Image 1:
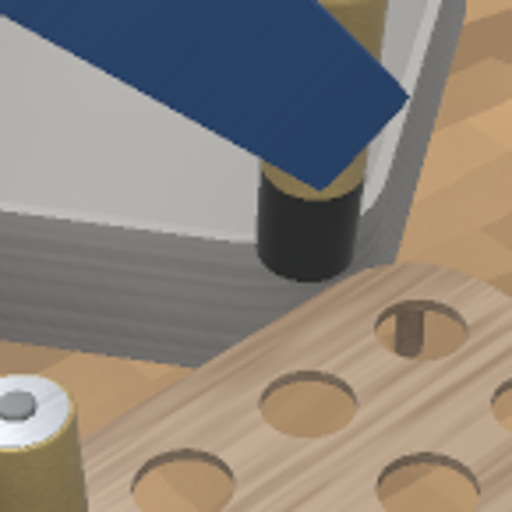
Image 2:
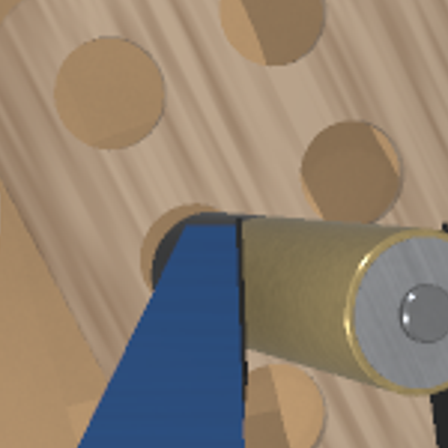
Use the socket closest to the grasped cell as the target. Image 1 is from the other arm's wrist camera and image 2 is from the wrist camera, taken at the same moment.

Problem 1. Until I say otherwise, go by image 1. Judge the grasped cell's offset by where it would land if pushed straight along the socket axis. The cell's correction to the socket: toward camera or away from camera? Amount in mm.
Toward camera, 3 mm.

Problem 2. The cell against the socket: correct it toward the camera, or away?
toward the camera

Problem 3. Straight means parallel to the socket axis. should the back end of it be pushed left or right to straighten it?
left

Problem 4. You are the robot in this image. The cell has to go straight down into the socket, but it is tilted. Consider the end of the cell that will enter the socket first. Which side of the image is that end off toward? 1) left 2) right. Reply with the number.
1

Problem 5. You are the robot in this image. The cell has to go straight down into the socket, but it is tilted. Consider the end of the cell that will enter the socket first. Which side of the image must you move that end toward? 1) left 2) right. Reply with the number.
2

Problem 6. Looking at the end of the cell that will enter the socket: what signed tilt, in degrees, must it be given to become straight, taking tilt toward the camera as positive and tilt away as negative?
9.7°
